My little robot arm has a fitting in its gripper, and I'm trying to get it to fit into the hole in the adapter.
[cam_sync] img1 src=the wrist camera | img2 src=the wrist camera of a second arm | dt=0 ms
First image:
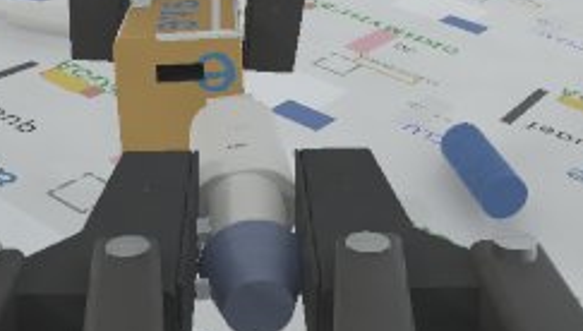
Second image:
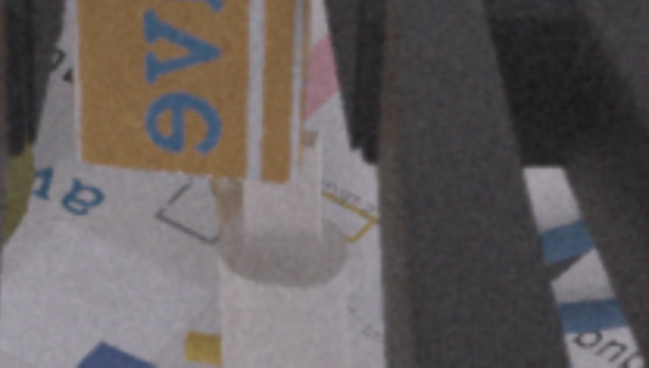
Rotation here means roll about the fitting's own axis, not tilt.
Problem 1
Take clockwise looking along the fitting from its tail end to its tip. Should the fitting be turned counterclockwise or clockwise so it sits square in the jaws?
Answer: clockwise

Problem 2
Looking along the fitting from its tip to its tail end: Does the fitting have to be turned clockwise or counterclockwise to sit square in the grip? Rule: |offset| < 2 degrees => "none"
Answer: counterclockwise

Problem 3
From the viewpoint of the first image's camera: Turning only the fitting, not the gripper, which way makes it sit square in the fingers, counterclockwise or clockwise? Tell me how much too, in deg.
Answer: 6 degrees clockwise
